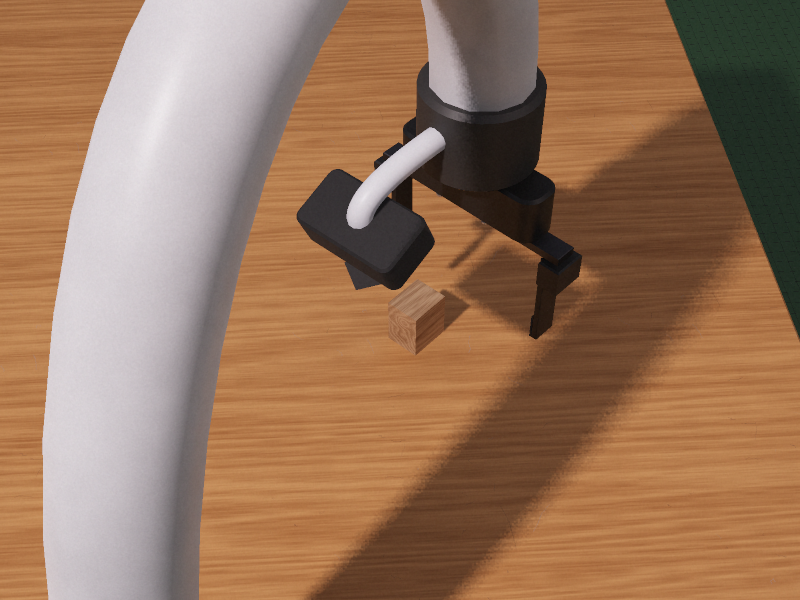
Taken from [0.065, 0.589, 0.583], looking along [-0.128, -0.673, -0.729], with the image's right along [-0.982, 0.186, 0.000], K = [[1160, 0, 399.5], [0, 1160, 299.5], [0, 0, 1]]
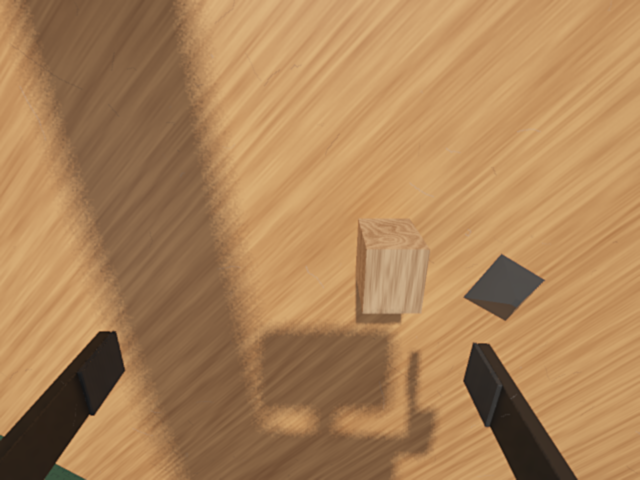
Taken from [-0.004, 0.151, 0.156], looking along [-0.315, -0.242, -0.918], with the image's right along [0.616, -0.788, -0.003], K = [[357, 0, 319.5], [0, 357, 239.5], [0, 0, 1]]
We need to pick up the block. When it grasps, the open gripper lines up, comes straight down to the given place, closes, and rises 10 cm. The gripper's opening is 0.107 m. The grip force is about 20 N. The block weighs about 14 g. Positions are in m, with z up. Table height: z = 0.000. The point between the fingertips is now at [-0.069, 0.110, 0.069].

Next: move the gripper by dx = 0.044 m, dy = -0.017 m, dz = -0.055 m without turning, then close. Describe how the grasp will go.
It's held firmly, and lifts cleanly.
